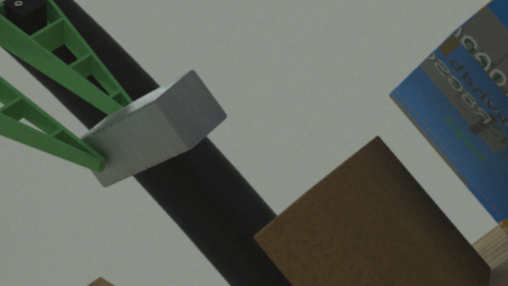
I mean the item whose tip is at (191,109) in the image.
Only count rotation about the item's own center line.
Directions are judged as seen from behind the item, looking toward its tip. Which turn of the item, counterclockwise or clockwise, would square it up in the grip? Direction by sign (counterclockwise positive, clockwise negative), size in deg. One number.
+4
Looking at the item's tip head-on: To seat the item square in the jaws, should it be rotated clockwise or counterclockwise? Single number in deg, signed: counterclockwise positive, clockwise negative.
-4
